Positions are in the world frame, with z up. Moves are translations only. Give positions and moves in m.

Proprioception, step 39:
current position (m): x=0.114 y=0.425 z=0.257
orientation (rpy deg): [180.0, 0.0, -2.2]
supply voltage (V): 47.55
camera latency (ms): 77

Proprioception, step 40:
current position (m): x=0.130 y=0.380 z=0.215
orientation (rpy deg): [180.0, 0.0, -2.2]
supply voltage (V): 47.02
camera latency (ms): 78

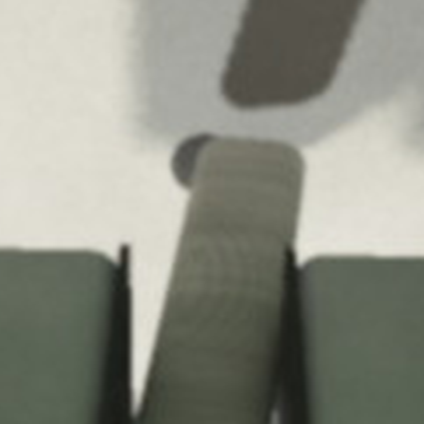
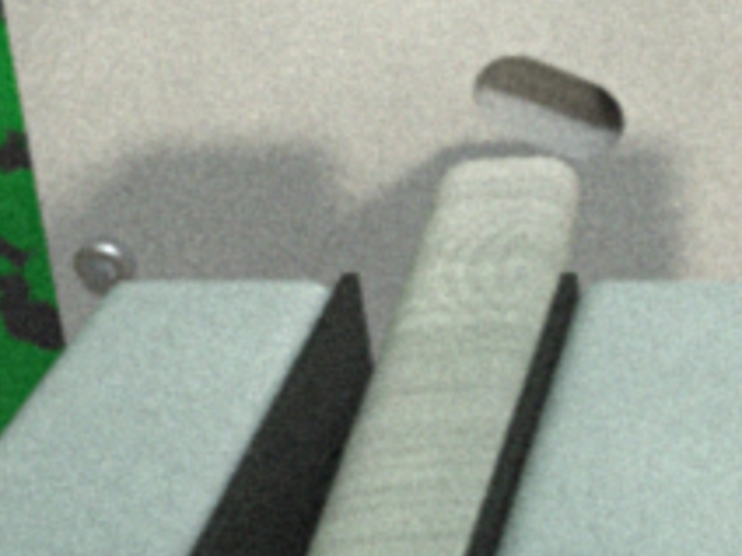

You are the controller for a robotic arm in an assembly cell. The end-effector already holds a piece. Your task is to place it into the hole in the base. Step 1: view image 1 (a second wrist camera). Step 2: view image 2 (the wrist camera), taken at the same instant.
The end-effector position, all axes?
x=0.130 y=0.380 z=0.215
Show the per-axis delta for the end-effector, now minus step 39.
x=0.016 y=-0.045 z=-0.042
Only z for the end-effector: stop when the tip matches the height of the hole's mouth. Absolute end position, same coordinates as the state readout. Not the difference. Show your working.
Now at x=0.130 y=0.380 z=0.215
Move by x=0.000 y=0.000 z=-0.005
x: 0.130 + 0.000 = 0.130
y: 0.380 + 0.000 = 0.380
z: 0.215 - 0.005 = 0.210
Final answer: x=0.130 y=0.380 z=0.210
